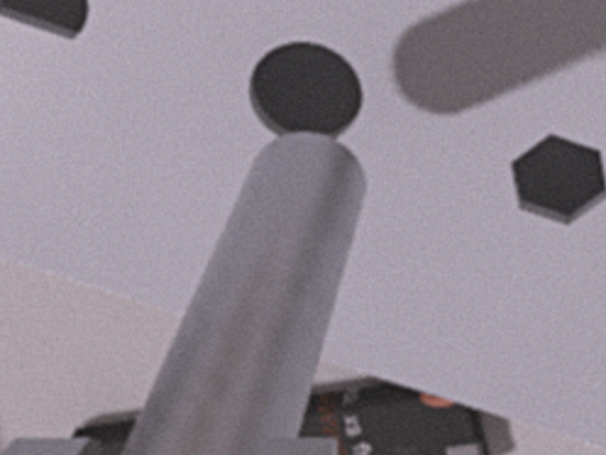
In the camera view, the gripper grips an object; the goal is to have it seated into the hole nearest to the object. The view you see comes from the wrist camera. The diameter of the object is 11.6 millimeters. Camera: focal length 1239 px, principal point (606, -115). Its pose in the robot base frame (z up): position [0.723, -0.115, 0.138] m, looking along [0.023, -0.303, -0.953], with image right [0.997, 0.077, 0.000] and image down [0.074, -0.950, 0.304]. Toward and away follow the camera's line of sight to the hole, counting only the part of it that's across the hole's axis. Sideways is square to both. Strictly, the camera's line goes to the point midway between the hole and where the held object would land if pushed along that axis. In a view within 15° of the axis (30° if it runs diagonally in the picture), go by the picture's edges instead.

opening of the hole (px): (305, 93)
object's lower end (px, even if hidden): (310, 175)
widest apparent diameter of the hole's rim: 115 px
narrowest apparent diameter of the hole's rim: 101 px
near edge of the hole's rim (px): (327, 46)
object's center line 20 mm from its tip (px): (262, 308)
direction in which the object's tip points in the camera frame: [-0.02, -0.34, 0.94]
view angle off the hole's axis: 30°
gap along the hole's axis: 12 mm
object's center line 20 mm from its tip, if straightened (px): (257, 300)
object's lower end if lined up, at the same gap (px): (278, 149)
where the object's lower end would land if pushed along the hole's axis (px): (335, 118)
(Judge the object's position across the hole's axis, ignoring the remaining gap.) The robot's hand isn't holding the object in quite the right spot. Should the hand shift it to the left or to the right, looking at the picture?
It should shift it to the left.
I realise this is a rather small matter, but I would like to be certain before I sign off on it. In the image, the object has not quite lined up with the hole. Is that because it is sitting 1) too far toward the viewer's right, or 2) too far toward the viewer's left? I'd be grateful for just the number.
1
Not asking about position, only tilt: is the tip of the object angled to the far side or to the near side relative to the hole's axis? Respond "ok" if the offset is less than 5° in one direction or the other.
ok
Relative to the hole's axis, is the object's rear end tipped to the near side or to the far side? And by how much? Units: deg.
2° to the far side
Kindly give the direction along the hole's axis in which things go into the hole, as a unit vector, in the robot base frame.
[0.00, 0.00, -1.00]
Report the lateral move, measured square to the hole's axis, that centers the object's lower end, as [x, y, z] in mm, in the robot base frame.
[-3.2, 2.8, 0.0]
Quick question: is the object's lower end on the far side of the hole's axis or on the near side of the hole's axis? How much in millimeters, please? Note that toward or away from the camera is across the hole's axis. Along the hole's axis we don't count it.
1 mm to the far side
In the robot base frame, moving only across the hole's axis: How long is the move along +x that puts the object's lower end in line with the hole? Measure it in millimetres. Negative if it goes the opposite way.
-3
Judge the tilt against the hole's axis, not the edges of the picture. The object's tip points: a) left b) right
a
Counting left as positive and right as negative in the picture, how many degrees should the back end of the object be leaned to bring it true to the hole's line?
2°
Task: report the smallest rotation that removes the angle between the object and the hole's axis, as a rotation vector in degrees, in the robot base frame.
[-2, -1, 0]
